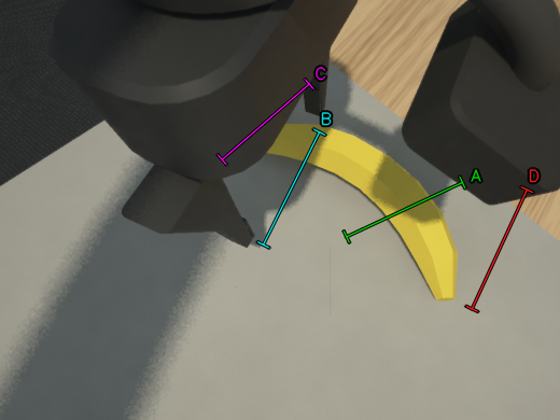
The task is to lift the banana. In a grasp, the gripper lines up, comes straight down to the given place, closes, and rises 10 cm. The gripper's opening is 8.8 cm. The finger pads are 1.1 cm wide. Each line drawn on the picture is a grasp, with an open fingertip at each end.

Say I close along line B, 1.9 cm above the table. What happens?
A finger hits the banana on the way in.
